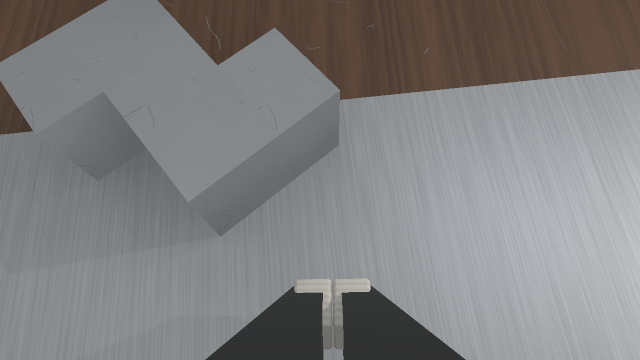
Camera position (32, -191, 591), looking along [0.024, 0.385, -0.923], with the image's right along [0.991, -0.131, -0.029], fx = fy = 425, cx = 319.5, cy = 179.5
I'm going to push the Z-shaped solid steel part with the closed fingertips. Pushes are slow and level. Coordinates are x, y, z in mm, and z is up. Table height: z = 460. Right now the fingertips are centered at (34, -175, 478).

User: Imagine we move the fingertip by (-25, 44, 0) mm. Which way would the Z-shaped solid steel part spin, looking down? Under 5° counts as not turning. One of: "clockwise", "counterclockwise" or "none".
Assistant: none
